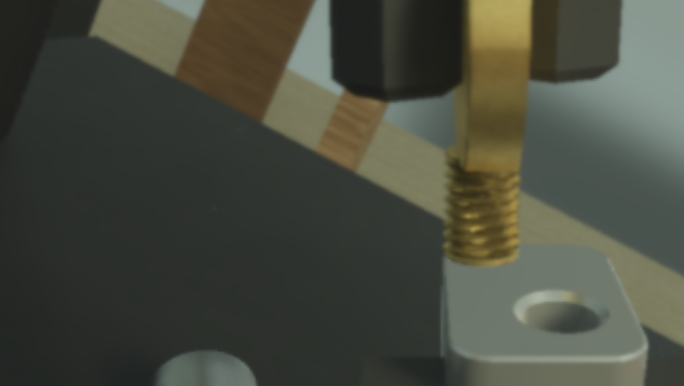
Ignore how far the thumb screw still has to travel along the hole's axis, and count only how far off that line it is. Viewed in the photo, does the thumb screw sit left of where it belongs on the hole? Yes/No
Yes
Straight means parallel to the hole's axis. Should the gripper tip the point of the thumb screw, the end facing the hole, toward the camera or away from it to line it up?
Away from it
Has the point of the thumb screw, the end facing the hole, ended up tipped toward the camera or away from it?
Toward the camera
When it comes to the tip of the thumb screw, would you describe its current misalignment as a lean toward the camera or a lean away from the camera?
Toward
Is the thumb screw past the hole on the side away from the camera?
No
